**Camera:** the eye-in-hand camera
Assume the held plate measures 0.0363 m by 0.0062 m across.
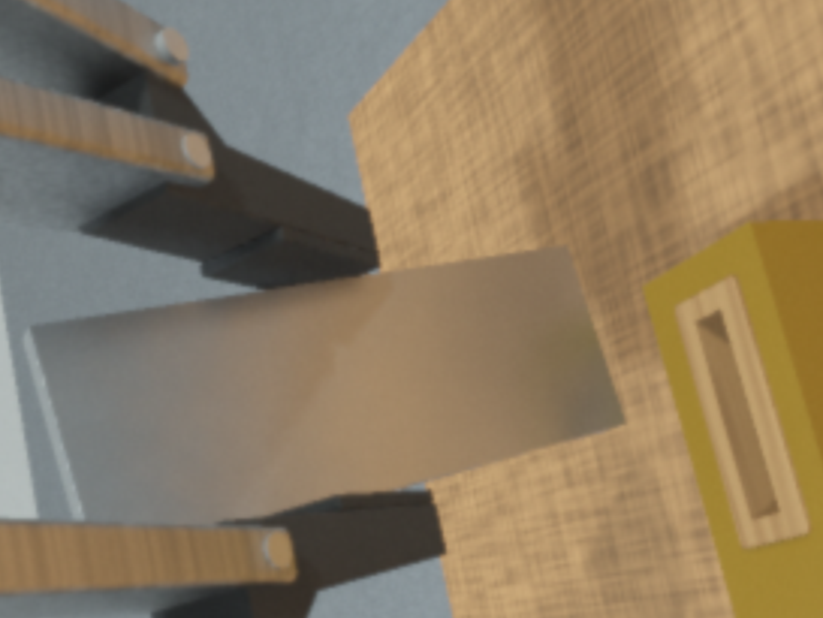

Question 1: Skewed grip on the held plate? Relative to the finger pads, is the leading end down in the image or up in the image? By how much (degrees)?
Up, 5 degrees
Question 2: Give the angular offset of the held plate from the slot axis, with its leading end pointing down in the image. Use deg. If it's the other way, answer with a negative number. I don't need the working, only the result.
-6
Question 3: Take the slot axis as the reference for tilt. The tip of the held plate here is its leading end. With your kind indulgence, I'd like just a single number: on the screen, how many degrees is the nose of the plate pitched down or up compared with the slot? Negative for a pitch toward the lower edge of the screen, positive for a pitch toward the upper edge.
+6°
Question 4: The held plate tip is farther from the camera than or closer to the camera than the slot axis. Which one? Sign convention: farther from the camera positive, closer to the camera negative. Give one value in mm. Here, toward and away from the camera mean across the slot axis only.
28.6
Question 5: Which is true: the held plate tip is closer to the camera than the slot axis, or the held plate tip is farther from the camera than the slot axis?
Farther
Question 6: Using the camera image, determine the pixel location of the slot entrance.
(736, 414)
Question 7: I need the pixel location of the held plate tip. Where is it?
(588, 338)
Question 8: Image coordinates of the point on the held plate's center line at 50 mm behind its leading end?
(360, 387)
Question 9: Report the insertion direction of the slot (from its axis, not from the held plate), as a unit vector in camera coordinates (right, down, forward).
[0.84, -0.12, 0.54]
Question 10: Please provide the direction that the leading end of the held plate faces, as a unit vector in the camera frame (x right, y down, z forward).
[0.82, -0.22, 0.53]
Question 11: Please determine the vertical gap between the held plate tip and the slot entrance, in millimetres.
7.9 mm
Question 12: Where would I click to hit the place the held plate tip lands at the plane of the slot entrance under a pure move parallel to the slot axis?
(619, 335)
